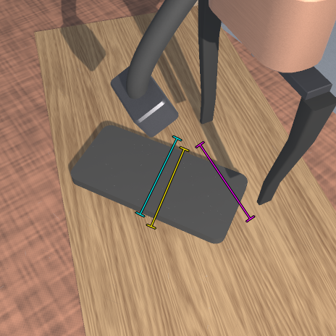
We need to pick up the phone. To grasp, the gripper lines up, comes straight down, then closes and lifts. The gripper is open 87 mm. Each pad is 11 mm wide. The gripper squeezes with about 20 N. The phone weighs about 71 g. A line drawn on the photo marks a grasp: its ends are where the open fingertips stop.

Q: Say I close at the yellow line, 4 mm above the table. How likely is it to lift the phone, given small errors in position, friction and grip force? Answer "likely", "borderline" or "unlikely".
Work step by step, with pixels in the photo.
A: Open fingertips: [151, 226] and [184, 149]
Way in: clear.
The fingers overlap it by 5 mm from their tips.
Width at the pads: 70 mm
Once gripped, the pads press on it about 5° from head-on.
Weight: about 71 g
Center of mass: [158, 179], 11 mm horizontally from the middle of where it's gripped
The pads can hold that.
Answer: likely
